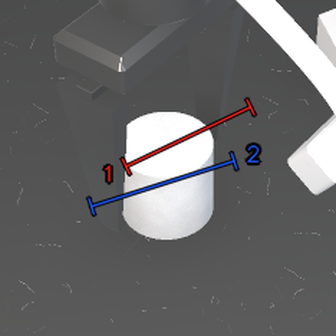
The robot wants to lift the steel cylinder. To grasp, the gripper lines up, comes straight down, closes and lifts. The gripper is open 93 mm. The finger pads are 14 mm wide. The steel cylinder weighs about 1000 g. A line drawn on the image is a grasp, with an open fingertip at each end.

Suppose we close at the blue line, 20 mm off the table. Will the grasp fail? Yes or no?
No
